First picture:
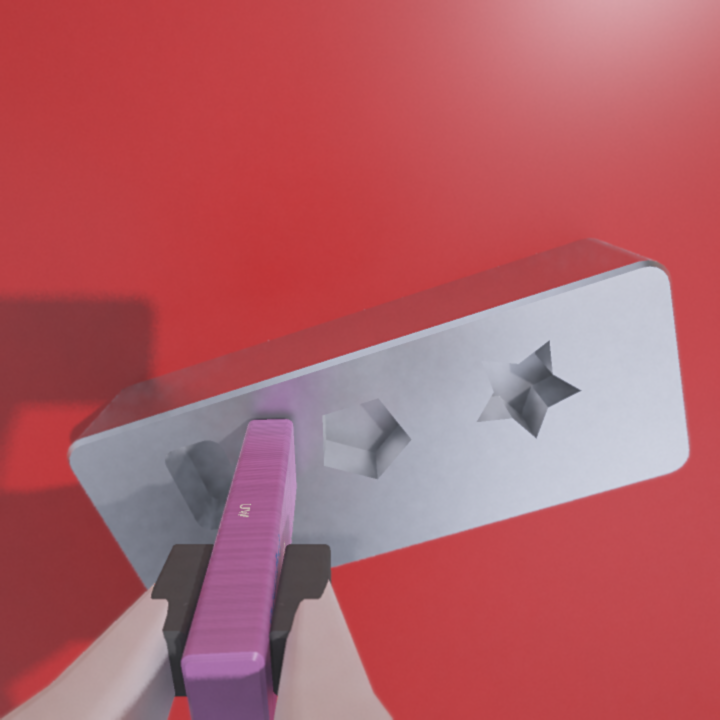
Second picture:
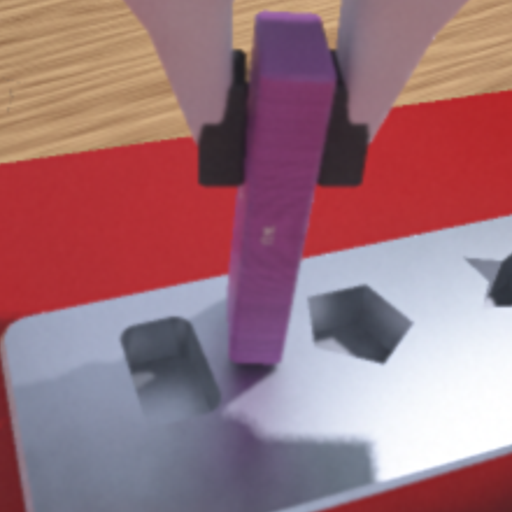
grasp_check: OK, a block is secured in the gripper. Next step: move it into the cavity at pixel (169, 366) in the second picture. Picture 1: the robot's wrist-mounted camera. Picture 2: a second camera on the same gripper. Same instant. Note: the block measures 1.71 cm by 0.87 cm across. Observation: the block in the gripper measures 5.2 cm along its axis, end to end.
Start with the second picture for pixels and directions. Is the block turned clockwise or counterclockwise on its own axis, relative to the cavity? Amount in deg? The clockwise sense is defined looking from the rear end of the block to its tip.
Clockwise, 18°
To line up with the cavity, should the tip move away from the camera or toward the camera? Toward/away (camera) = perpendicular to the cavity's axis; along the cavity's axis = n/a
Toward
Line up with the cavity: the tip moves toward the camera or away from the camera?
Toward
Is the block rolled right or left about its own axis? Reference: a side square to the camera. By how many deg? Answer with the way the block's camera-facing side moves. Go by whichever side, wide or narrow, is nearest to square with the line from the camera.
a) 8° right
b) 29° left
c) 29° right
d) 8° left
a
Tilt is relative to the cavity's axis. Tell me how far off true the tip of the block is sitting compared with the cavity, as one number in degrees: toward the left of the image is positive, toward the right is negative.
2°
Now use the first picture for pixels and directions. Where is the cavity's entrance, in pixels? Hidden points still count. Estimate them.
(209, 486)
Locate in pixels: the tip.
(273, 455)
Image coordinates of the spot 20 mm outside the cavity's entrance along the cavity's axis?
(182, 555)
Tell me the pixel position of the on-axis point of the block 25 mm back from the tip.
(257, 543)
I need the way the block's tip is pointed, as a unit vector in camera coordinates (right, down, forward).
[-0.06, -0.37, 0.93]
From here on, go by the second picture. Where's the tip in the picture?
(253, 325)
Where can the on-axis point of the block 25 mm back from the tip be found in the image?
(269, 210)
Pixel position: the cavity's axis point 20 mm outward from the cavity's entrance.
(167, 277)
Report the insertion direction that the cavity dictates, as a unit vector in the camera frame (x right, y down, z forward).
[-0.03, 0.74, 0.67]
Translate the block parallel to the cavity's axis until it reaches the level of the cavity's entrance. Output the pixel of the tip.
(252, 330)
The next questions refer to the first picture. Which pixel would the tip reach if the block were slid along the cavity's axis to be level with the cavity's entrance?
(274, 452)
